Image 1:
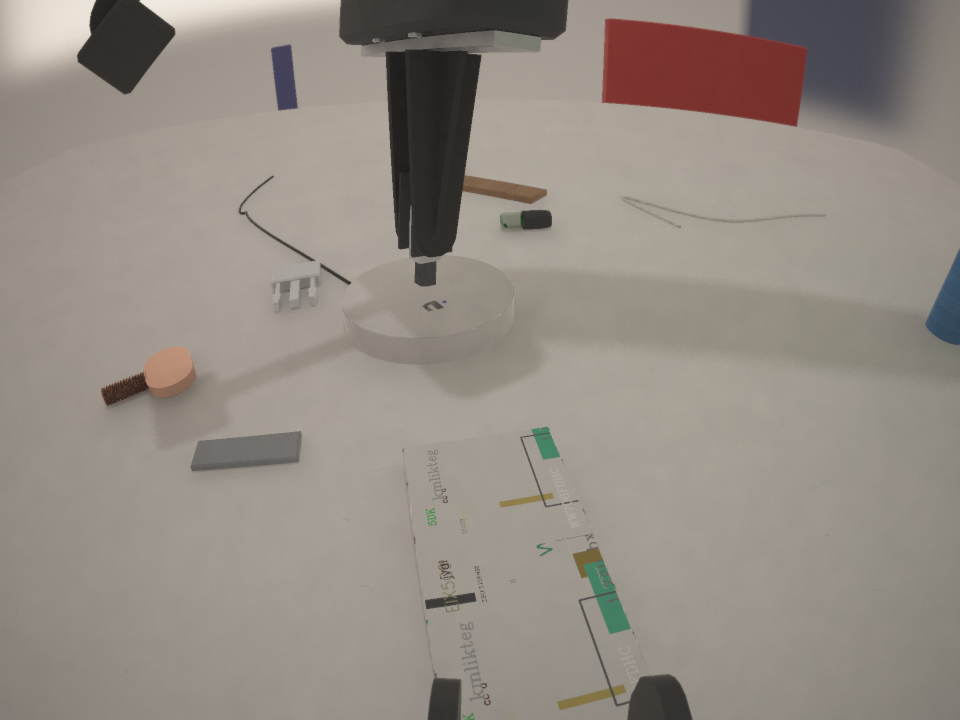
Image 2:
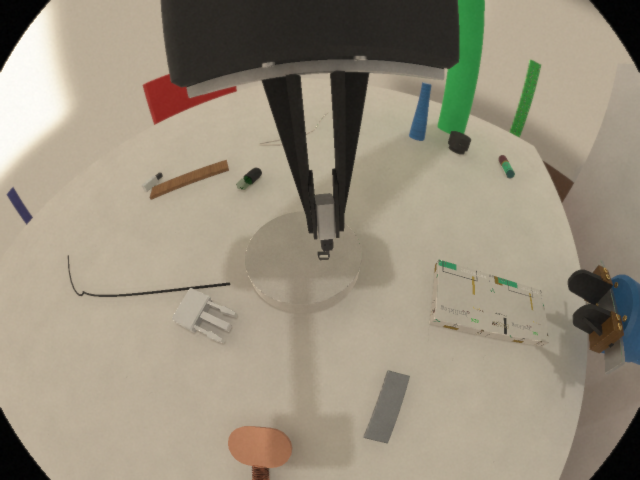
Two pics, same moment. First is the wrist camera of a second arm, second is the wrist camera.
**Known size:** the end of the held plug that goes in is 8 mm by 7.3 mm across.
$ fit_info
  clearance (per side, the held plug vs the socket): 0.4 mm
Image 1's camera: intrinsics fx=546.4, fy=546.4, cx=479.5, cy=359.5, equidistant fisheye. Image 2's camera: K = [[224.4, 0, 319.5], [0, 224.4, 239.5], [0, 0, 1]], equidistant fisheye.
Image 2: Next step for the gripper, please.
Swing the held plug's tail end 3.4° right and 7.4° towards the camera, pivoting on its bottom. Turn it 3.5° clockwise, as seen from its tail end. Move the held plug 2.4 mm left and 4.3 mm away from the camera. Then push it straight in.
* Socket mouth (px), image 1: (432, 306)
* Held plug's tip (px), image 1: (424, 283)
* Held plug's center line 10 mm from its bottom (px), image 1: (425, 263)
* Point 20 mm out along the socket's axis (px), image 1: (429, 269)
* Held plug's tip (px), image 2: (327, 247)
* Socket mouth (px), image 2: (323, 255)
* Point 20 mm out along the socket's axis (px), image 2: (323, 237)
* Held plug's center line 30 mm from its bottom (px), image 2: (324, 209)
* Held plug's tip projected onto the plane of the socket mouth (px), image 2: (327, 260)
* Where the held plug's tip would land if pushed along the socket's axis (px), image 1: (426, 310)
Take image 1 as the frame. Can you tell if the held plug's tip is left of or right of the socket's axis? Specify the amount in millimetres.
Left, 3.0 mm
